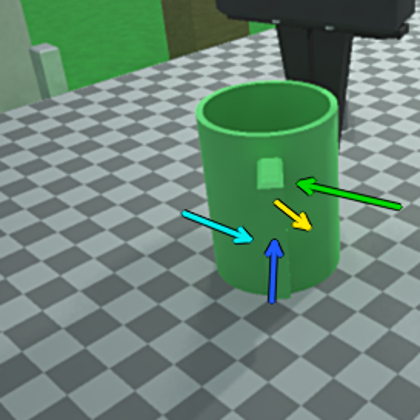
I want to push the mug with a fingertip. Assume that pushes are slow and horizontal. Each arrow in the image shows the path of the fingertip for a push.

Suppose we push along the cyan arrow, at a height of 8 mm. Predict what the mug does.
It slides along with almost no turn.
